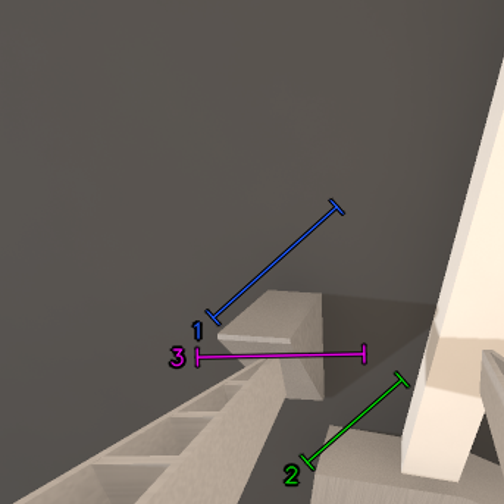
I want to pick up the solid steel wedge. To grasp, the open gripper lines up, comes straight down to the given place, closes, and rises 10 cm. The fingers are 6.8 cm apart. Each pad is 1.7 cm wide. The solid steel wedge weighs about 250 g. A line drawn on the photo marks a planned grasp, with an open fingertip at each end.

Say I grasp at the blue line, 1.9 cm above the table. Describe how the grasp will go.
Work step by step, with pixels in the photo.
Open fingertips: [213, 317] and [336, 206]
Way in: clear.
The fingers overlap it by 2.5 cm from their tips.
They only catch its edge, so the first finger pushes it aside.
Answer: A finger catches its edge, and pushes it aside.
